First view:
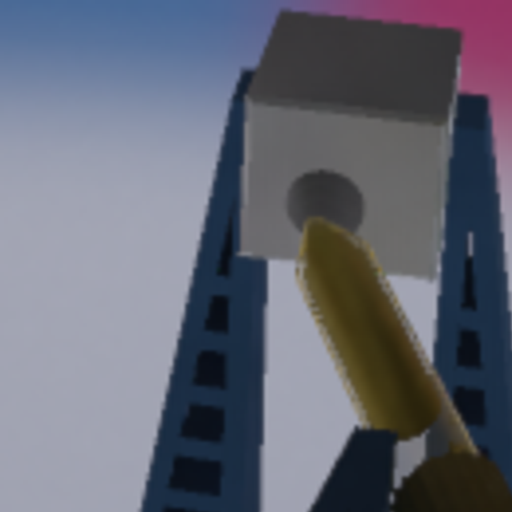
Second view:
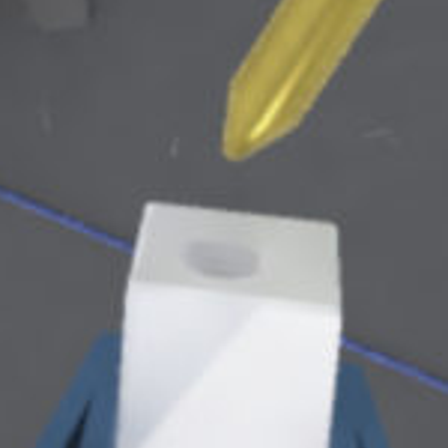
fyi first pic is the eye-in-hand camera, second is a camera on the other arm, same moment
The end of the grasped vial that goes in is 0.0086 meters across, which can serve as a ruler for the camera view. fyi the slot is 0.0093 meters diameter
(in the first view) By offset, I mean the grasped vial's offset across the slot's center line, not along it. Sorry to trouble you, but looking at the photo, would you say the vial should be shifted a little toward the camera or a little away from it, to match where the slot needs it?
away
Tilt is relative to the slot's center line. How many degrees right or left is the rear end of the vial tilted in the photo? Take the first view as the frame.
25.1° right.
